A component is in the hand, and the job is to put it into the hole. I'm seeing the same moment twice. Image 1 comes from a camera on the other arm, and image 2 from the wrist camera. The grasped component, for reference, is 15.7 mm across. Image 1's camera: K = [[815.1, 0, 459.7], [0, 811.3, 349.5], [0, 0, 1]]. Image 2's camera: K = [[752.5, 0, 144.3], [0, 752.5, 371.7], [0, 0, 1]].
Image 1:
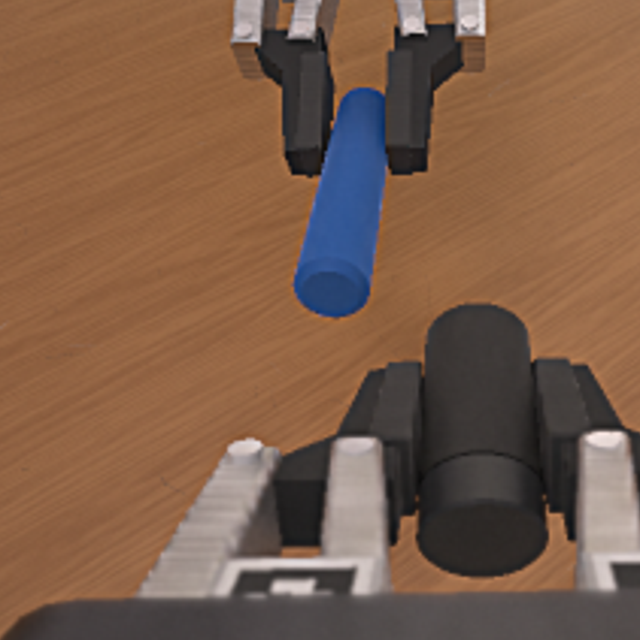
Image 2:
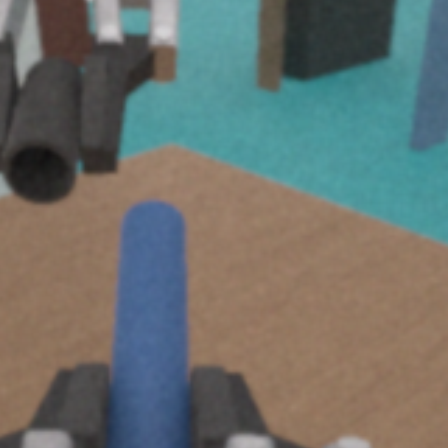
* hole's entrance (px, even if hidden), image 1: (477, 343)
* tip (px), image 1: (330, 294)
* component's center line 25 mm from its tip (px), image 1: (343, 227)
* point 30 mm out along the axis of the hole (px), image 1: (475, 251)
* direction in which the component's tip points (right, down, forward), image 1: [0.00, 0.66, -0.75]
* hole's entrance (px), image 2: (39, 173)
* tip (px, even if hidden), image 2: (153, 222)
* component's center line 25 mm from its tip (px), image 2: (151, 291)
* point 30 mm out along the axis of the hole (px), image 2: (24, 247)
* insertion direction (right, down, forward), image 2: [0.02, -0.75, 0.67]
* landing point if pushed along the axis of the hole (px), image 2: (154, 180)
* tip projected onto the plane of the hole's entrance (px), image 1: (319, 352)
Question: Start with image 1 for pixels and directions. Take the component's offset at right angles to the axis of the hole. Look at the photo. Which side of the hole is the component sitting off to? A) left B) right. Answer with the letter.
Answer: A
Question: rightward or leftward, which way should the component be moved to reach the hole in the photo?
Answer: rightward
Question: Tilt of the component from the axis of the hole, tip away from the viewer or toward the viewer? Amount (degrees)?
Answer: 0°
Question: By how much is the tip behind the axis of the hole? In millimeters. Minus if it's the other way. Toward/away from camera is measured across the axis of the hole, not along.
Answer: 5.6
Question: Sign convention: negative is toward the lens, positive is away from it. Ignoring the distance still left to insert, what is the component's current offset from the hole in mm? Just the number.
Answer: 5.6
